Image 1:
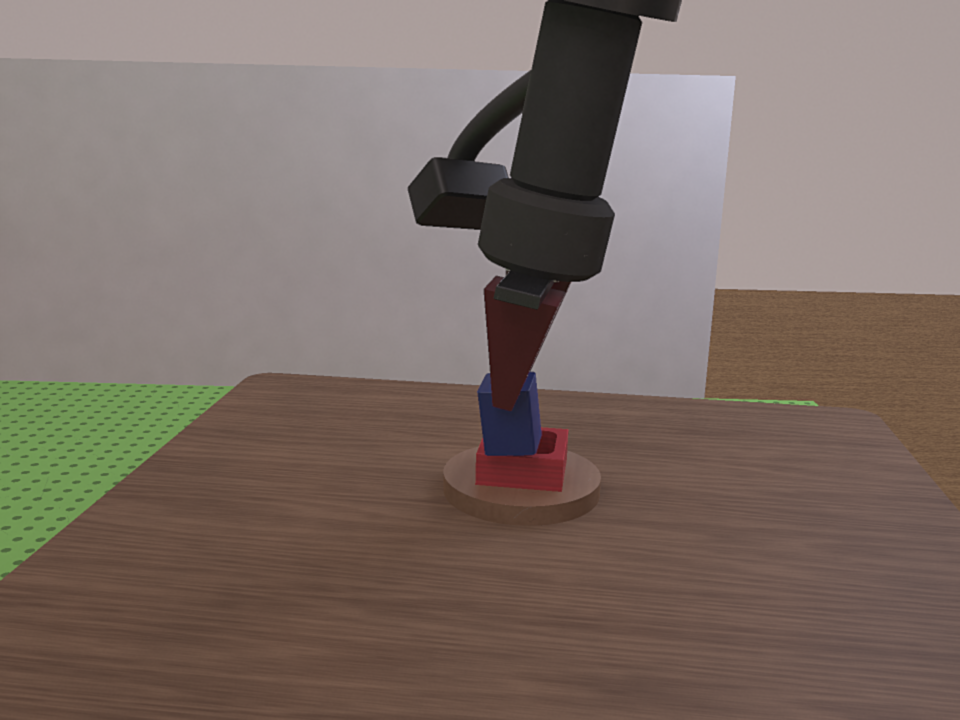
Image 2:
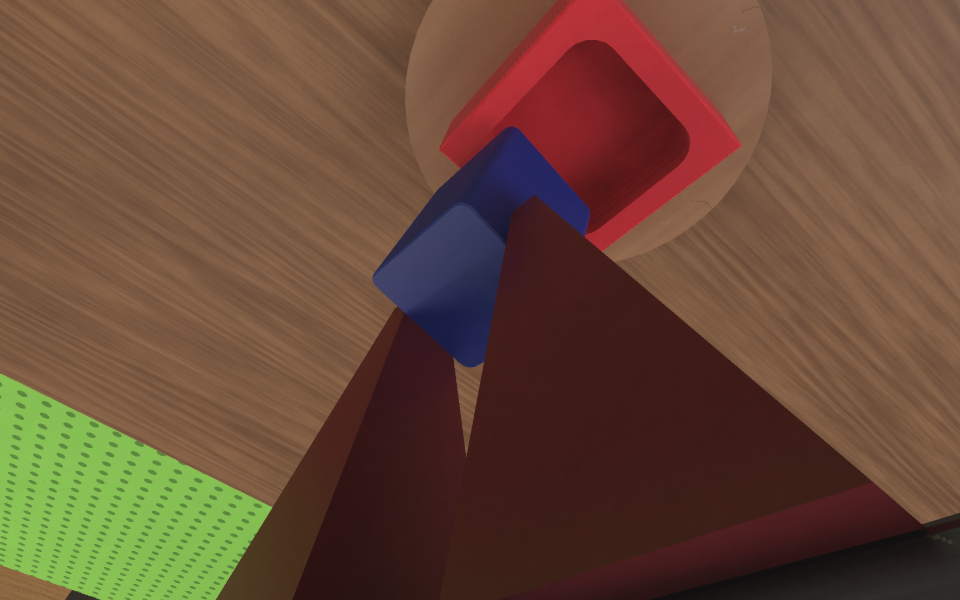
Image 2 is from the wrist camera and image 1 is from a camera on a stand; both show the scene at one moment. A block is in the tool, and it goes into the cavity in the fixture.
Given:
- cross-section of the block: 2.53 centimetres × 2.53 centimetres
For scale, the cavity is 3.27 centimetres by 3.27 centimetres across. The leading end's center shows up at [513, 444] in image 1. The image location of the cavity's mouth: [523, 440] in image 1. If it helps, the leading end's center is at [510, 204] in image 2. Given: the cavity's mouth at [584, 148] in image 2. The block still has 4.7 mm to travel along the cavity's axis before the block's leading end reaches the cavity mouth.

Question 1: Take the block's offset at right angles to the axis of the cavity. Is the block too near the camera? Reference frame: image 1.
Yes

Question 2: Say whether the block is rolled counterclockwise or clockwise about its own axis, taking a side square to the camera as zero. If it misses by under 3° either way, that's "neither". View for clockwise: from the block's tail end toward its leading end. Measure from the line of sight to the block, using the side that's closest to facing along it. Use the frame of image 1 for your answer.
Clockwise

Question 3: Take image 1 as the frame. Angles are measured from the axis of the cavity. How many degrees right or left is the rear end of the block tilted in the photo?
7° left.

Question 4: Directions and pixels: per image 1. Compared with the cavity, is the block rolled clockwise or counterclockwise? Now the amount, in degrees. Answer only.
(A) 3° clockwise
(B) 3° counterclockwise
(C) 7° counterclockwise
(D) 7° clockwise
A

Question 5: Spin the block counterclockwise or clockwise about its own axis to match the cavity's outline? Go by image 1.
Counterclockwise

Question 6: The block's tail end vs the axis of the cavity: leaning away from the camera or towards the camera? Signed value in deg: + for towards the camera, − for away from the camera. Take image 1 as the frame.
4

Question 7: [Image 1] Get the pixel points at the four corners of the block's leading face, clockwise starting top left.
[493, 433], [542, 432], [535, 455], [483, 456]

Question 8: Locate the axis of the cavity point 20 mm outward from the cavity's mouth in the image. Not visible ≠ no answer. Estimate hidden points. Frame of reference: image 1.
[525, 403]

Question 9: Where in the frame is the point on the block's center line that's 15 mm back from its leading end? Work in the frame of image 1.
[510, 416]

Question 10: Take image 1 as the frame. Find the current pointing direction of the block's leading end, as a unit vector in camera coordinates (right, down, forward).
[0.11, 0.93, 0.35]

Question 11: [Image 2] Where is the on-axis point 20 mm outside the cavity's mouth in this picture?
[587, 194]

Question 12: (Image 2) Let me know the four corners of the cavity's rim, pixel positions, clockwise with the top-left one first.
[591, 24], [702, 146], [579, 244], [473, 149]

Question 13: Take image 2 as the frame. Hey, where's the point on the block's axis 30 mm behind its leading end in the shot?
[471, 283]

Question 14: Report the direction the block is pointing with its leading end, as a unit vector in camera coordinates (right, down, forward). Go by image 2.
[0.27, -0.59, 0.77]

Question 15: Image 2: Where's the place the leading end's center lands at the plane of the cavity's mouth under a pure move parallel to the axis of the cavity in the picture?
[512, 194]

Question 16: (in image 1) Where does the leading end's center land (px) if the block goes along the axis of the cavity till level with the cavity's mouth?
[513, 453]
